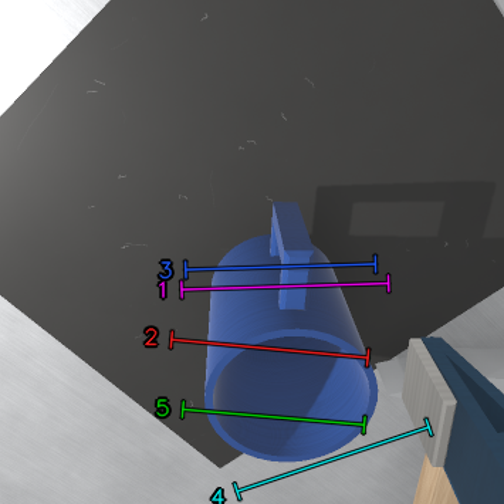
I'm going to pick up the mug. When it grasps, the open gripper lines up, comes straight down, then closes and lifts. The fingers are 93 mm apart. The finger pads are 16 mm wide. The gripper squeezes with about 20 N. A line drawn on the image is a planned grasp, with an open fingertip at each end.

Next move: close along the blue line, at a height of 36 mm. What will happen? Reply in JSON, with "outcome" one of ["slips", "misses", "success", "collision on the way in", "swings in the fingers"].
{"outcome": "success"}
